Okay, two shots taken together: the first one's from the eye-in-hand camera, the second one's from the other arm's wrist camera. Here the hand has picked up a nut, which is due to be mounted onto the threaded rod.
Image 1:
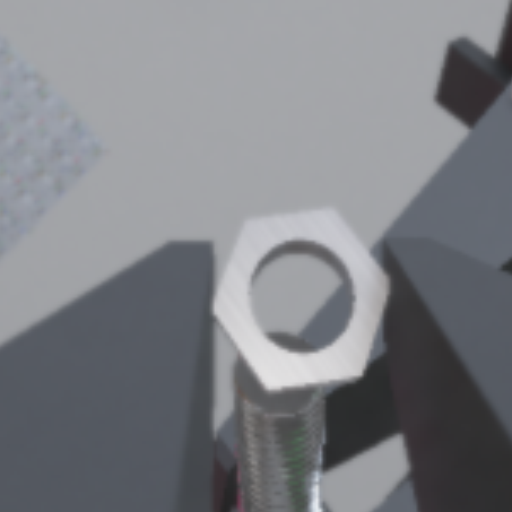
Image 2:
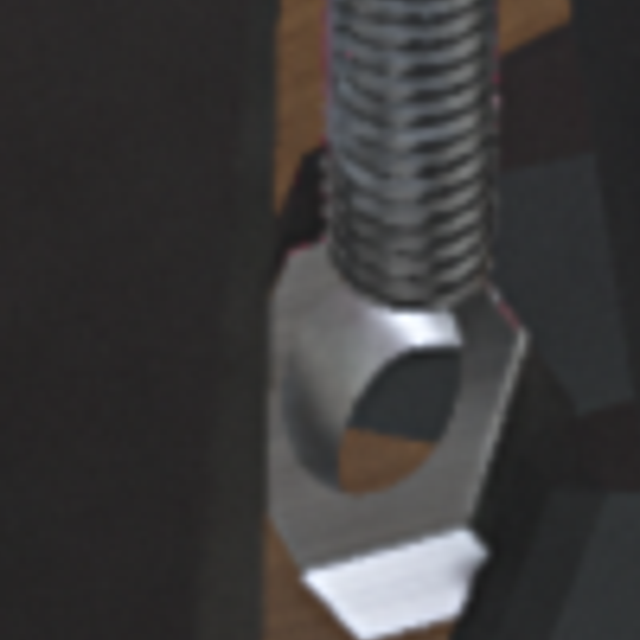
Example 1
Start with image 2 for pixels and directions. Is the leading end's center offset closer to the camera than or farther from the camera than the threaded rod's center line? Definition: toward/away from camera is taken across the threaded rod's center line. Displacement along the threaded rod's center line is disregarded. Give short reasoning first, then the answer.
Image 2: leading end at (370, 378), threaded rod at (409, 244)
Image 1: leading end at (298, 306), threaded rod at (278, 370)
Let g be the gap along the axis, d the offset away from image 2's camera, and s the offset to the right in image 2
s ≈ -2.2 mm
In image 2 it looks 6.3 mm out along the axis: 0.7 g - 0.71 d - 0.01 s = 6.3
In image 1 it looks 2.3 mm across the axis (right is positive): -0.76 d + 0.65 s = 2.3
Solving: g = 4.0 mm, d = -4.9 mm
Final answer: closer

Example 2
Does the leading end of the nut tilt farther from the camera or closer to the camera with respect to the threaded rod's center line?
closer

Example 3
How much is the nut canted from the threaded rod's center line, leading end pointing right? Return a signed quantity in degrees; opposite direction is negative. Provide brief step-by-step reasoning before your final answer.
Leading end at (370, 378)
10 mm back along its center line: (435, 460)
If it were straight, that would be at (369, 525)
The difference has a component of 66.2 px right
At about 17.51 px/mm, that's 66.2 / 17.51 = 3.8 mm
Its tail end leans asin(3.8 / 10) = 22° that way, so its leading end points left
Final answer: -22

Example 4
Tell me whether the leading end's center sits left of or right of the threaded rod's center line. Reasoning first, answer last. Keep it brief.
Leading end at (370, 378), threaded rod at (409, 244)
Gap along the axis ≈ 4.0 mm
Pushed straight on, it lands at (370, 318)
Its miss has a component of 38.3 px left
Scale that way ≈ 17.77 px/mm
Offset = 38.3 / 17.77 = 2.2 mm
Final answer: left
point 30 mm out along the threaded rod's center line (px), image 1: (275, 173)
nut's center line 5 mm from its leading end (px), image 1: (300, 300)
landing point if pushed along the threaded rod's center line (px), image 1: (298, 330)

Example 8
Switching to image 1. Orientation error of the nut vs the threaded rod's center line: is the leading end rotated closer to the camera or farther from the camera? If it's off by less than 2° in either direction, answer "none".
farther

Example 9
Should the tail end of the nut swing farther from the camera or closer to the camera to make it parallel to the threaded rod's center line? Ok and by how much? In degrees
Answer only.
28° farther

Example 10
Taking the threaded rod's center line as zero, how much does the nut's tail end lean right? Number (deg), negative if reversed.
2
